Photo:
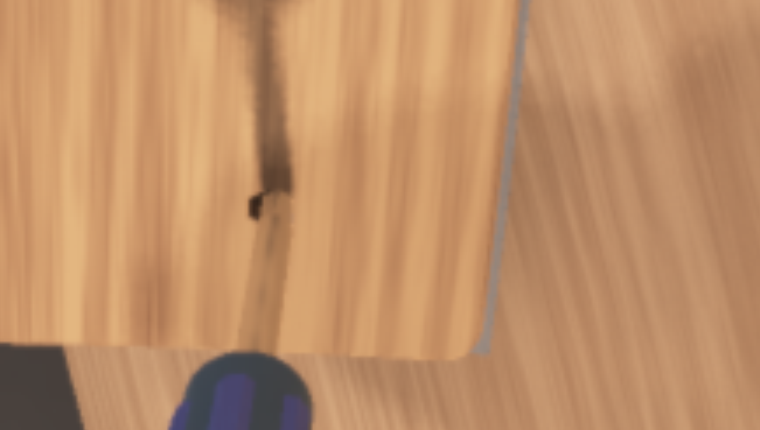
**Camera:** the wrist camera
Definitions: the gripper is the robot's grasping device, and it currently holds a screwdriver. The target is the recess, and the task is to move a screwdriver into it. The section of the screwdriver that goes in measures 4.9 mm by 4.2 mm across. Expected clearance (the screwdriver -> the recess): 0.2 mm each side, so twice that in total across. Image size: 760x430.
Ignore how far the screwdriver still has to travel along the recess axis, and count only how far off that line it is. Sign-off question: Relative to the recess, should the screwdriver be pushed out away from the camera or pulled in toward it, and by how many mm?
Out away from the camera, 1.4 mm

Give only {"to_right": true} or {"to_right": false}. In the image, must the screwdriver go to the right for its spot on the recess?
{"to_right": false}

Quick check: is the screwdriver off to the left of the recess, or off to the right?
It's off to the right.

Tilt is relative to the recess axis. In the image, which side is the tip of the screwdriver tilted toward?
Right

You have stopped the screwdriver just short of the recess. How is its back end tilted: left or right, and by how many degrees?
Left, 3°
